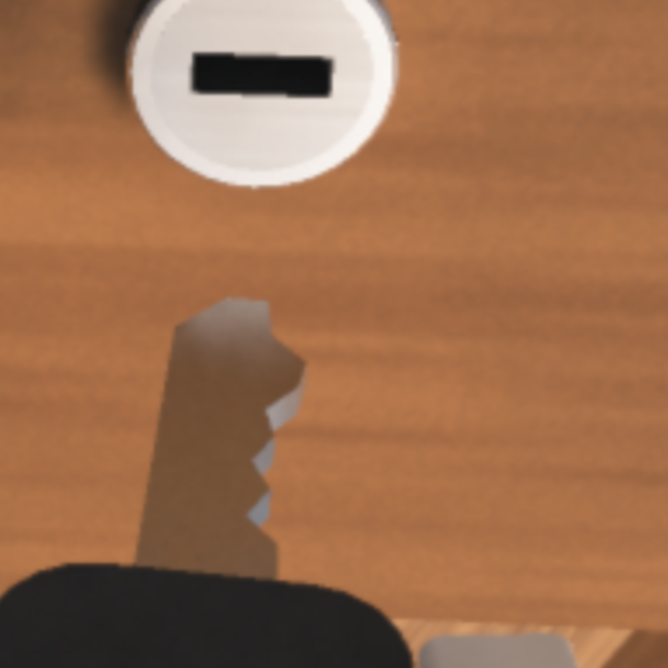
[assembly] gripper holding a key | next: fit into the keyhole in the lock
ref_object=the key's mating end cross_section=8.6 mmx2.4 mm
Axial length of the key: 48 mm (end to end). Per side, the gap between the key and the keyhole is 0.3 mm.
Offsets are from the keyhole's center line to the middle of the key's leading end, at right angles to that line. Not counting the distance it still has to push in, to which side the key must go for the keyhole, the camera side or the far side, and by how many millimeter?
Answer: To the camera side, 10.4 mm.

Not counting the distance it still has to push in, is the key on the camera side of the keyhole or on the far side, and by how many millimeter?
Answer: On the far side, 10.4 mm.

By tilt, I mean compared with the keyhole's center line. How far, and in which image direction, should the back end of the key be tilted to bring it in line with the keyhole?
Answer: 7° to the right

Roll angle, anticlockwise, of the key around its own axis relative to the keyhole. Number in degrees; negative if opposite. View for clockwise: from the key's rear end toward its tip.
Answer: 2

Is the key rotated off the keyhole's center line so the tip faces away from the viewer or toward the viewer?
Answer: toward

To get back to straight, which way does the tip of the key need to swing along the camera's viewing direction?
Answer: Away from the camera

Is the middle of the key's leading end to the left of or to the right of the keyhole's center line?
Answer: left

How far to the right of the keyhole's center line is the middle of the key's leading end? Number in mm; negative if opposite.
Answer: -1.7
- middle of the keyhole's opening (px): (261, 75)
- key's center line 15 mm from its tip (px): (222, 486)
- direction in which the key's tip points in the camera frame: [0.16, -0.69, 0.70]
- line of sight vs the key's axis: 44 deg
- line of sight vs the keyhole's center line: 29 deg
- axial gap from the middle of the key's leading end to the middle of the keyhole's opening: 12.5 mm
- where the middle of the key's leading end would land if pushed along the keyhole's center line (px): (243, 211)
